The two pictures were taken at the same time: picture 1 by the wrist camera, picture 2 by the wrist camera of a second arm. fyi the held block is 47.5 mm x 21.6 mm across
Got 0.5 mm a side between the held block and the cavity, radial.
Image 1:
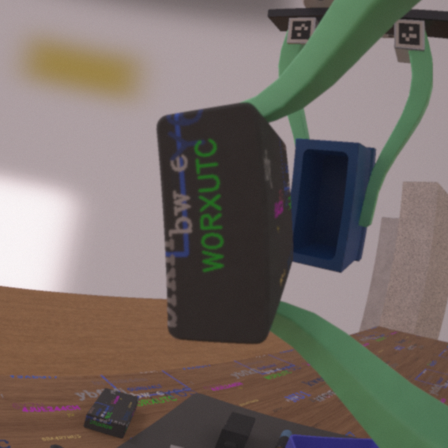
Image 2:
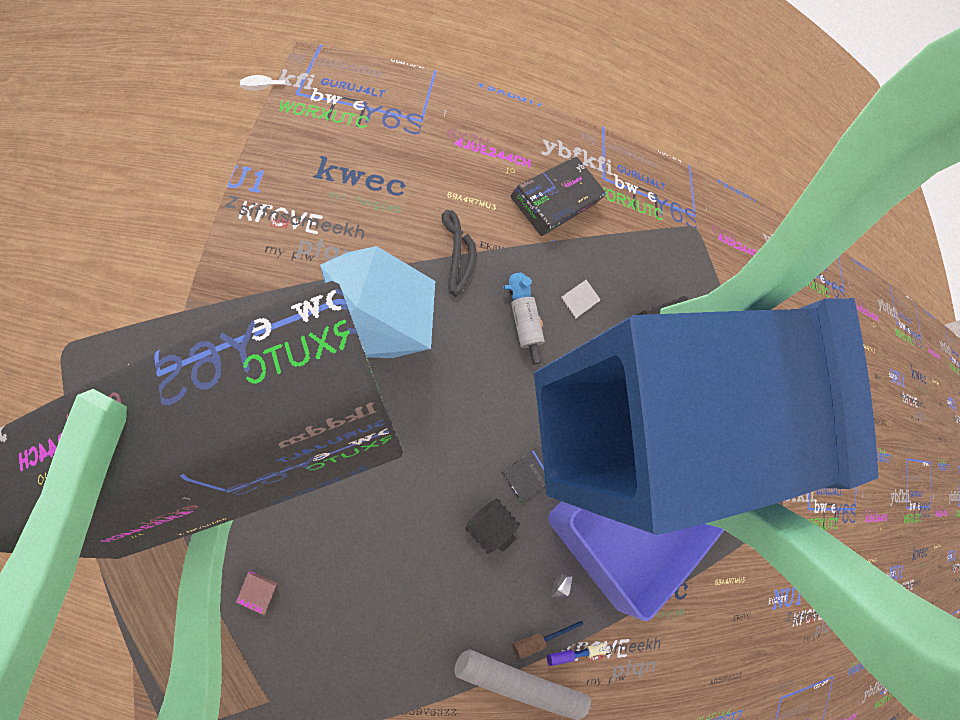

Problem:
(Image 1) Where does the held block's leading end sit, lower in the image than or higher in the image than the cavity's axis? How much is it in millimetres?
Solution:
higher, 2.5 mm
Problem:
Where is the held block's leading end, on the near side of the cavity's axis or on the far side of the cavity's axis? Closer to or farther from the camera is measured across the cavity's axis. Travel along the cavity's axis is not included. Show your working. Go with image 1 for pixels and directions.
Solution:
Image 1: tip at [264, 204], cavity at [320, 204]
Image 2: tip at [376, 383], cavity at [577, 431]
Let g be the gap along the axis, d the offset away from image 1's camera, and s the offset downward in image 1
s ≈ -2.5 mm
In image 1 it looks 22.0 mm out along the axis: 0.27 g + 0.96 d + 0.02 s = 22.0
In image 2 it looks 35.8 mm out along the axis: 0.94 g + 0.08 d + 0.32 s = 35.8
Solving: g = 37.9 mm, d = 12.3 mm
=> far side
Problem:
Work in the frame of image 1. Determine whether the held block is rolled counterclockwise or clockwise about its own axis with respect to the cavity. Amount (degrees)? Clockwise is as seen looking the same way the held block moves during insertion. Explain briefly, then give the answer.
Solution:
Across its tip, its midline runs from [259, 145] to [266, 263]
Matched to the cavity, that would run from [270, 145] to [254, 262]
So it's rolled about 12° counterclockwise
=> counterclockwise, 12 deg
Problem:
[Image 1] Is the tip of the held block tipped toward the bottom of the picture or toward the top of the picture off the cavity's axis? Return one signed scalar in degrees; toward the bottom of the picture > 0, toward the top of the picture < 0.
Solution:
-3
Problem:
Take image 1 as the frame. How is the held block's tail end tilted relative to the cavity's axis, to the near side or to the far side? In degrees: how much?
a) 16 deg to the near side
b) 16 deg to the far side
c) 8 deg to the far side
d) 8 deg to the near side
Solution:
a
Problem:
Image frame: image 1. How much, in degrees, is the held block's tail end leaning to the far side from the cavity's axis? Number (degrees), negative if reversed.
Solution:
-16
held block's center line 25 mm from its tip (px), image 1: [254, 209]
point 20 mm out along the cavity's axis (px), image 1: [307, 206]
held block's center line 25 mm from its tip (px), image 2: [255, 429]
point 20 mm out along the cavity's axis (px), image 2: [476, 442]
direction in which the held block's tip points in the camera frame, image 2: [0.91, -0.35, 0.21]
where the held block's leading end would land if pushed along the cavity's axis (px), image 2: [569, 368]
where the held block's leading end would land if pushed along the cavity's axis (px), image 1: [295, 201]
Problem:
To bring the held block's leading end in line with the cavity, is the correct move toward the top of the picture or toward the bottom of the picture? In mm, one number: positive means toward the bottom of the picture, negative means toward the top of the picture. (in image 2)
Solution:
12.5
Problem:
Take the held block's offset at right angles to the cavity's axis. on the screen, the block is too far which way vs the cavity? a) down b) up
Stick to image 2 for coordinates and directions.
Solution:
b
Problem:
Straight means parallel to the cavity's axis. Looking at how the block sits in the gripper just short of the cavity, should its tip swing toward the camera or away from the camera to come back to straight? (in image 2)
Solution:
Its tip should swing 2° toward the camera.
